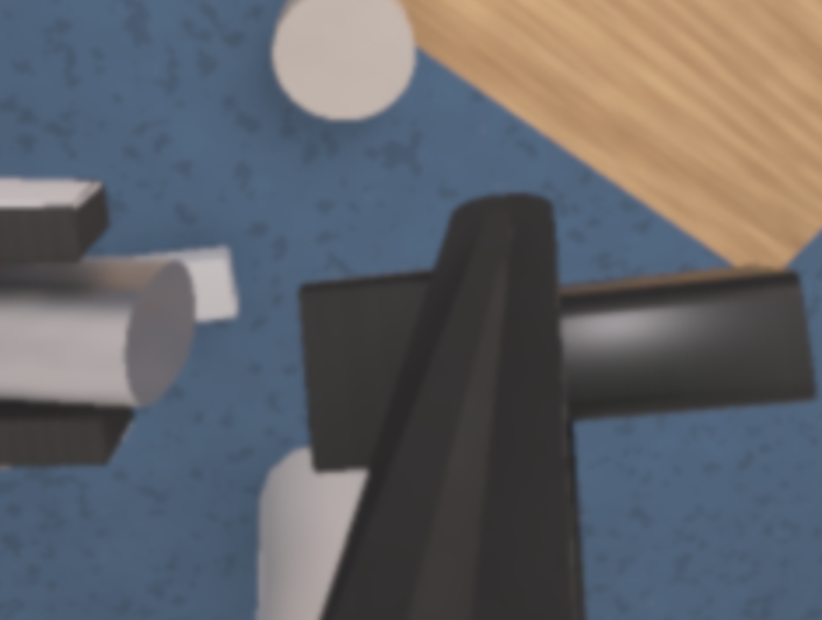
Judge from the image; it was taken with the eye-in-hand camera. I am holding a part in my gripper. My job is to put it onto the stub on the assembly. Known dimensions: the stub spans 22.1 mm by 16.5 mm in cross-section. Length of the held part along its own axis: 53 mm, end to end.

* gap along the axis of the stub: 25.7 mm
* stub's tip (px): [163, 330]
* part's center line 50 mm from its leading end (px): [751, 326]
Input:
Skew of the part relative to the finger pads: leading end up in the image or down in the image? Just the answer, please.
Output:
down
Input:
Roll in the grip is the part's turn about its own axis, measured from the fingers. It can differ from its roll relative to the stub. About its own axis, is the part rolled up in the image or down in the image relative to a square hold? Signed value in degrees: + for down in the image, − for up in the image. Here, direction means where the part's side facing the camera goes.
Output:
-23
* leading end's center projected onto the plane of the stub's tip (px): [136, 356]
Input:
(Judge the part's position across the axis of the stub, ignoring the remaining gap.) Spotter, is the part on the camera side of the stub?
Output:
Yes
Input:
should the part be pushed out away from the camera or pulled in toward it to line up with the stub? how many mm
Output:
pushed out away from the camera, 7.2 mm
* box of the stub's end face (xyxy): [124, 259, 195, 405]
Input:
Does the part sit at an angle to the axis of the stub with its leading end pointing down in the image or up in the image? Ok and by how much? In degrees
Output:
down, 8 degrees
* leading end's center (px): [335, 365]
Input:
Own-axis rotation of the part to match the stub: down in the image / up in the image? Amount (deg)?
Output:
down, 23 degrees
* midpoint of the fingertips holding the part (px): [516, 311]
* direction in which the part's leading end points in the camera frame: [-0.99, 0.12, 0.12]
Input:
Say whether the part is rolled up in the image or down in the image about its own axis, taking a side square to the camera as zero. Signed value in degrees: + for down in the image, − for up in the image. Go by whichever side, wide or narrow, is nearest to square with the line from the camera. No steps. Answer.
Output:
5
